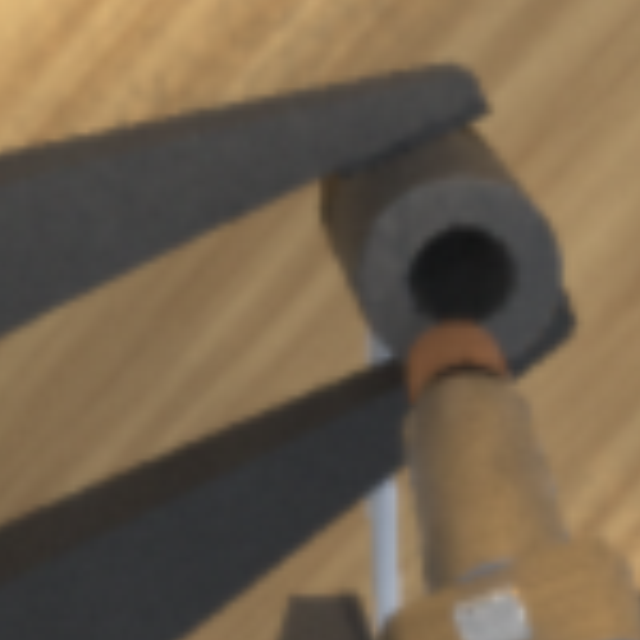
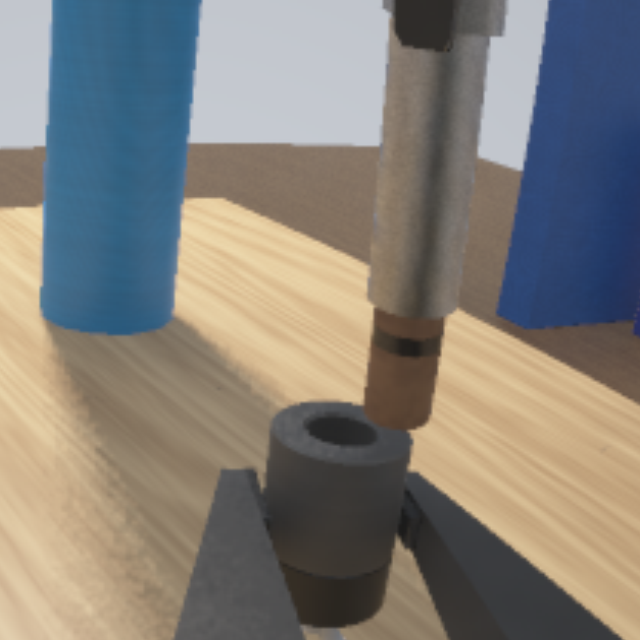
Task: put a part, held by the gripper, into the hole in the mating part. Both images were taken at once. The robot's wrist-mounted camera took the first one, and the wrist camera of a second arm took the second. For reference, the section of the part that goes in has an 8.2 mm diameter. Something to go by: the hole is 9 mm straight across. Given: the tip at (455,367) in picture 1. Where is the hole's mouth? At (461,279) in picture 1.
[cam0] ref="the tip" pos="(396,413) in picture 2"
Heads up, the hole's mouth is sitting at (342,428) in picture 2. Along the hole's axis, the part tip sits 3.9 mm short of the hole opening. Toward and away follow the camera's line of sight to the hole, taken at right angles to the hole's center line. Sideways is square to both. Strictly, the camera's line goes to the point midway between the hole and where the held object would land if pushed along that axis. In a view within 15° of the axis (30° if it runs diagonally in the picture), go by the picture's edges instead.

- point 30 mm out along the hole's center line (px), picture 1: (542,415)
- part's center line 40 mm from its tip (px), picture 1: (502,585)
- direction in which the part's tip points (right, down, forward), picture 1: [0.06, -0.50, 0.86]
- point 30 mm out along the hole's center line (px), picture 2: (371,188)
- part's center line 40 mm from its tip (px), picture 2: (435,80)
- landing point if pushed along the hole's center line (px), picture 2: (391,442)
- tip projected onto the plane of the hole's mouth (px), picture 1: (446,350)
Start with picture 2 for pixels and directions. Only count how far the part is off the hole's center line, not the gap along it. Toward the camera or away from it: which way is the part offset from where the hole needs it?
Toward
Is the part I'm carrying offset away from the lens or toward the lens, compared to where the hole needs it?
It's offset toward the lens.
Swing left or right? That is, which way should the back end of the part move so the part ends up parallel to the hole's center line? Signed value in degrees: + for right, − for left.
1
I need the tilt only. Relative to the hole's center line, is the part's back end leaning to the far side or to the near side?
near side
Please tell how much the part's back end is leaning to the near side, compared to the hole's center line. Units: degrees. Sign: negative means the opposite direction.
6
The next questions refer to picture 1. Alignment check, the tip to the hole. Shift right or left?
right
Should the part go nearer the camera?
Yes
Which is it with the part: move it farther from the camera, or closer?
Move it closer to the camera, 5.0 mm.
